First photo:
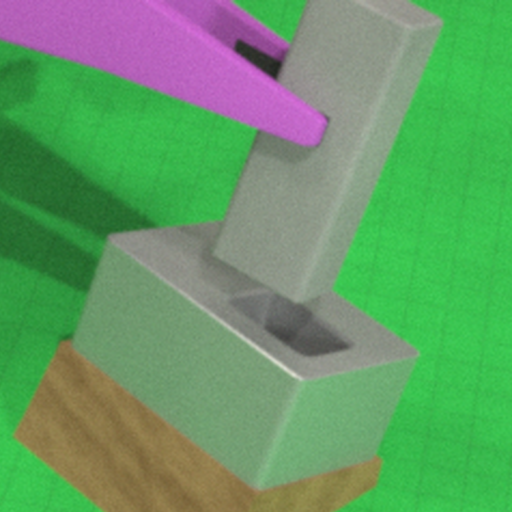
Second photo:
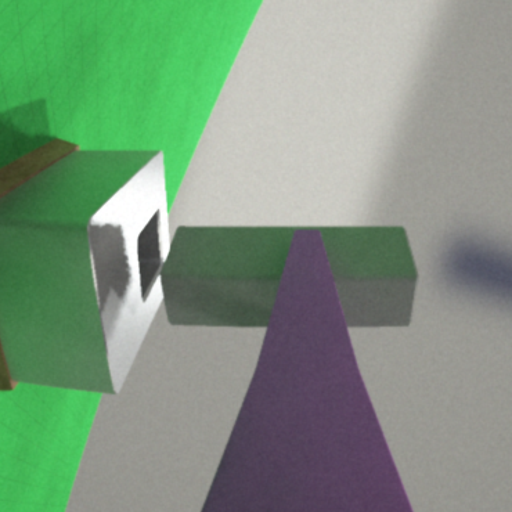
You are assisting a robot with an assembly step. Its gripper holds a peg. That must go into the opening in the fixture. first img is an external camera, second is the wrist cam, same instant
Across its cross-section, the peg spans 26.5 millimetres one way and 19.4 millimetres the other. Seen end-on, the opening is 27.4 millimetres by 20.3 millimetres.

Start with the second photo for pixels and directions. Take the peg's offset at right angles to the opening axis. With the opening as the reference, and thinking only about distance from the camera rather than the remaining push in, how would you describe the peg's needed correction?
Further from the camera
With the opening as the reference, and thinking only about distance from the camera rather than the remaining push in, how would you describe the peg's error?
Closer to the camera than the target
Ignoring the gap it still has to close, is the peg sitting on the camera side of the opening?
Yes
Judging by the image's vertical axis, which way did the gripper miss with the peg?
Down
